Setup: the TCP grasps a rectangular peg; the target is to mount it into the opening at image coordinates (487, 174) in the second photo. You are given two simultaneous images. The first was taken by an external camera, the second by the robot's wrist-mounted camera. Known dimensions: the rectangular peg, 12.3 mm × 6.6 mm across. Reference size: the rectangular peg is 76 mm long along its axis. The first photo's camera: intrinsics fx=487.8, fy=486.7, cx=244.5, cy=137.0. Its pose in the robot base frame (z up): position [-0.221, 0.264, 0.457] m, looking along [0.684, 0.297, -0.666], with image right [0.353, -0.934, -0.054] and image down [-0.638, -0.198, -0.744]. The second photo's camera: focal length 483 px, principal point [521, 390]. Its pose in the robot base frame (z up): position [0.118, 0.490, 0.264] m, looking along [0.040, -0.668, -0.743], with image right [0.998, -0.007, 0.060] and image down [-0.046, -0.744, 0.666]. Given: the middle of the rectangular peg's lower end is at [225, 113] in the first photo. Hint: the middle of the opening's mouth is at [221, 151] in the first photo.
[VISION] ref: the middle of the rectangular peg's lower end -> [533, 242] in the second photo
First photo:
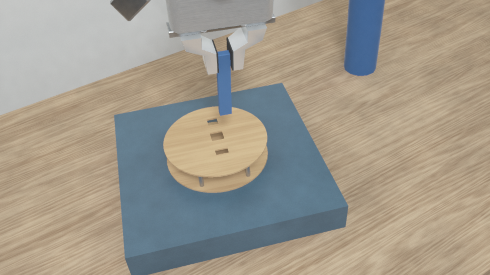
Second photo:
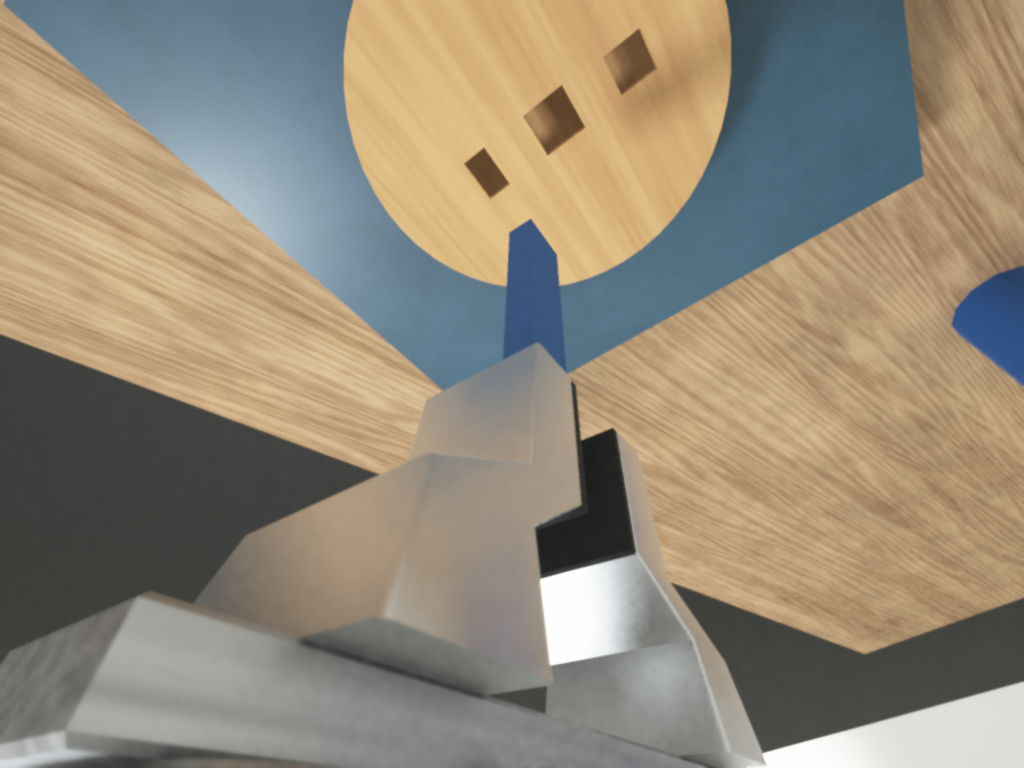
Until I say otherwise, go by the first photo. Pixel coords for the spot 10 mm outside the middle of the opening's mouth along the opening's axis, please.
[221, 144]

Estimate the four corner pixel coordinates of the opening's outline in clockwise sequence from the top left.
[214, 150], [227, 147], [229, 152], [216, 155]

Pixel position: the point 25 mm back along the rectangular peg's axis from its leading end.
[224, 94]

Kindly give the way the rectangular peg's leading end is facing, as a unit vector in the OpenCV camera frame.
[0.00, 0.68, 0.73]

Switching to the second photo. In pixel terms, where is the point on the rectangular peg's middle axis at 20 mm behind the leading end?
[534, 287]

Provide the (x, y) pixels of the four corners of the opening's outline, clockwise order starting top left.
[463, 163], [484, 147], [510, 184], [490, 199]

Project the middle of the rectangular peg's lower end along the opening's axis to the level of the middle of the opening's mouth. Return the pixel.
[522, 183]

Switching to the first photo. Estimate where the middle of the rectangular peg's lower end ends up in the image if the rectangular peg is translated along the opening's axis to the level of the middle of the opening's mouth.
[228, 144]

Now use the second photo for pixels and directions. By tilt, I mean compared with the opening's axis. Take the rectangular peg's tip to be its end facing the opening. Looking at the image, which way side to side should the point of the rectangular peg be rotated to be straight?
Left

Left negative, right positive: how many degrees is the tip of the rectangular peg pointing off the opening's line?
4°

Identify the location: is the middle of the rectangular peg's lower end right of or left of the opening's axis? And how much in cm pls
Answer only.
1.11 cm right

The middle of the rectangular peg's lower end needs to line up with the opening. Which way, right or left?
left

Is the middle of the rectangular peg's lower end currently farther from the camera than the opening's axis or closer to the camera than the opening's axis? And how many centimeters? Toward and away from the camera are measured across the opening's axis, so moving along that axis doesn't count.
0.40 cm farther

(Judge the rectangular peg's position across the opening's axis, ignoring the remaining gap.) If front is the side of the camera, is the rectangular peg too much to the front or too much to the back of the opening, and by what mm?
Too much to the back, 4.0 mm.

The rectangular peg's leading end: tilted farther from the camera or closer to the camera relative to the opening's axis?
closer

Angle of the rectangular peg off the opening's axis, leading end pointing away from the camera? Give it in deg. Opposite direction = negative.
-4

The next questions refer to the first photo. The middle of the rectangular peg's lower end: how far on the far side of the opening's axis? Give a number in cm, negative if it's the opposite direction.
0.88

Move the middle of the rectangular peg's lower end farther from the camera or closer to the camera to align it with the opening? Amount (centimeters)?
0.88 cm closer

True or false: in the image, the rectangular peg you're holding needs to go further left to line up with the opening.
True

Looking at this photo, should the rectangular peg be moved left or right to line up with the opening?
It should be moved left.
